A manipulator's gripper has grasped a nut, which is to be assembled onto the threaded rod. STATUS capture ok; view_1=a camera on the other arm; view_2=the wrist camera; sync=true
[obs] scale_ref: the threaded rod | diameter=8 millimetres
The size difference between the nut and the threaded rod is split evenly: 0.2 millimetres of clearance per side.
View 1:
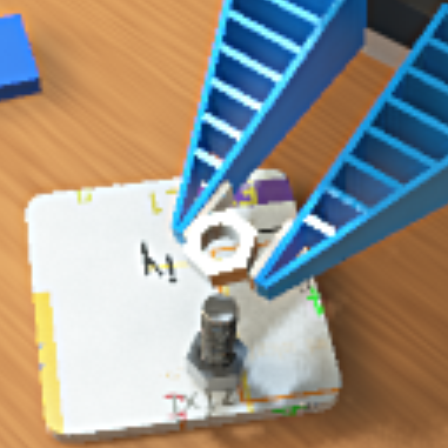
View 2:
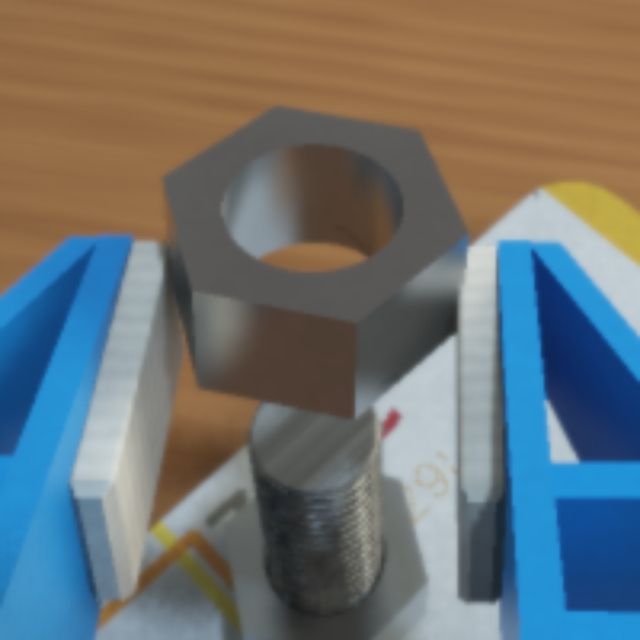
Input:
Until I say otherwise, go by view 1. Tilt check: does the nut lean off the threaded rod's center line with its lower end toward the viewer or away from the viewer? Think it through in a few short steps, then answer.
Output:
If it were straight, the nut would be seen about 36° from end-on
It's seen about 27° from end-on
Its back end leans 36 - 27 = 9° toward the viewer, so its lower end points away from the viewer
Answer: away

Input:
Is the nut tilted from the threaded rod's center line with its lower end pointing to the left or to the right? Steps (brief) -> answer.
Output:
Lower end at [223, 257]
10 mm back along its center line: [217, 234]
If it were straight, that would be at [225, 227]
The difference has a component of 7.3 px to the left
At about 5.14 px/mm, that's 7.3 / 5.14 = 1.4 mm
Its back end leans asin(1.4 / 10) = 8° that way, so its lower end points to the right
Answer: right

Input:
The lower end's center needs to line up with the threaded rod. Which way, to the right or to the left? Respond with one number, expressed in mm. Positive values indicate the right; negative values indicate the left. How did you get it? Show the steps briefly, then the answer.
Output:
Lower end at [223, 257], threaded rod at [220, 307]
Gap along the axis ≈ 16.9 mm
Pushed straight on, it lands at [221, 302]
Its miss has a component of 0.8 px to the right
Scale that way ≈ 4.65 px/mm
Offset = 0.8 / 4.65 = 0.2 mm
Answer: -0.2

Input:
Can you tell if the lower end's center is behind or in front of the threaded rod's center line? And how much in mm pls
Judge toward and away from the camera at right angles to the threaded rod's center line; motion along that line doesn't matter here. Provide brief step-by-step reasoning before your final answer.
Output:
View 1: lower end at [223, 257], threaded rod at [220, 307]
View 2: lower end at [313, 304], threaded rod at [314, 431]
Let g be the gap along the axis, d the offset away from view 1's camera, and s the offset to the right in view 1
s ≈ 0.2 mm
In view 1 it looks 10.3 mm out along the axis: 0.55 g + 0.84 d = 10.3
In view 2 it looks 5.9 mm out along the axis: 0.42 g - 0.82 d - 0.39 s = 5.9
Solving: g = 16.8 mm, d = 1.3 mm
Answer: 1.3 mm behind
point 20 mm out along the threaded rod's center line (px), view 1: [223, 253]
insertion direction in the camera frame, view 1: [0.02, 0.55, 0.83]
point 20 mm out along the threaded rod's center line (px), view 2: [300, 250]
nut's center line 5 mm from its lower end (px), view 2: [313, 232]
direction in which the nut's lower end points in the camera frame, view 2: [-0.05, 0.81, 0.58]
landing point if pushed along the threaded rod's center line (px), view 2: [323, 450]
